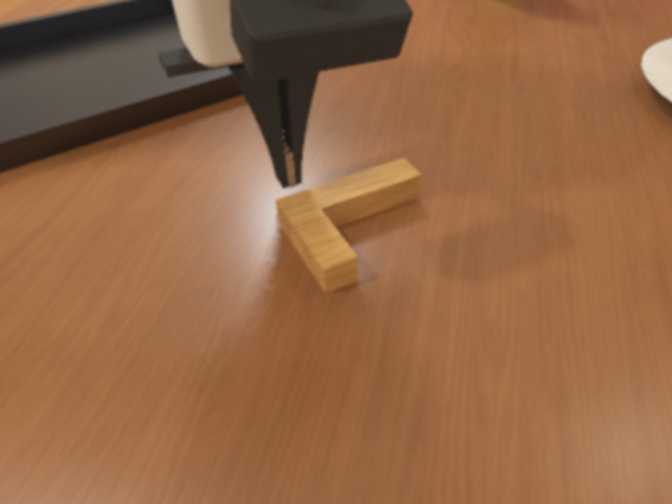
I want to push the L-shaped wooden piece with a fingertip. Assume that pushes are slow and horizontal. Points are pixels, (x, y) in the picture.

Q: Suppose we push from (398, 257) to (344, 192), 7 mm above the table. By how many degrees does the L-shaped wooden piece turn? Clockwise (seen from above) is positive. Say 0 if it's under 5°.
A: -16
